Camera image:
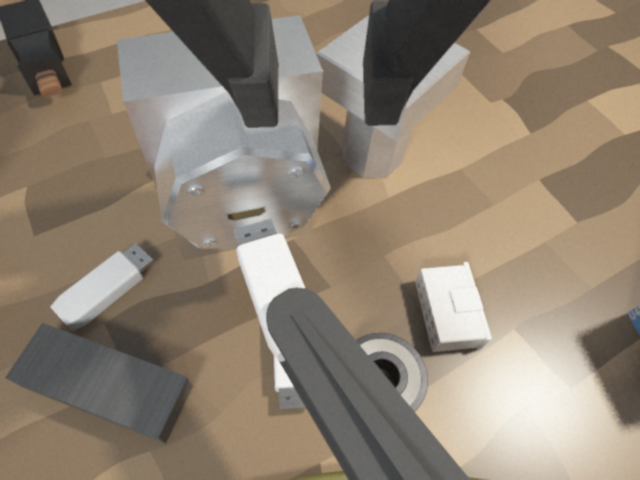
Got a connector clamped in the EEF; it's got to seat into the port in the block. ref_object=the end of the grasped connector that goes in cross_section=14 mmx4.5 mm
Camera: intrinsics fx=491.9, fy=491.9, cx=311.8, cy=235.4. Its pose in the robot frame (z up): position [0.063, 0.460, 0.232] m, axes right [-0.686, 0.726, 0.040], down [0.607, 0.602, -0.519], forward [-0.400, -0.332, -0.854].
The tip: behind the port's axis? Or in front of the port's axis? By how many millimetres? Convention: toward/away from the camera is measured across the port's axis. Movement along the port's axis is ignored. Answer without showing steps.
in front, 6 mm
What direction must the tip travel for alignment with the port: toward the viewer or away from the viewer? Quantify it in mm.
away, 6 mm
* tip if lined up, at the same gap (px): (252, 236)
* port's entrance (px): (246, 214)
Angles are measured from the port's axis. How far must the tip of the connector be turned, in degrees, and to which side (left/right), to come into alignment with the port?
6 degrees, right
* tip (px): (252, 226)
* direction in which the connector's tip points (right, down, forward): [-0.36, -0.79, 0.49]
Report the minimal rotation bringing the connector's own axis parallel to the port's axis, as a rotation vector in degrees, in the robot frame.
[-1, 1, -6]
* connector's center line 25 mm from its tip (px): (274, 284)
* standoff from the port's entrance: 10 mm
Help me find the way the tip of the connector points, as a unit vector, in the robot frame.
[-0.43, -0.90, -0.02]
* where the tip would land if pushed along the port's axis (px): (247, 204)
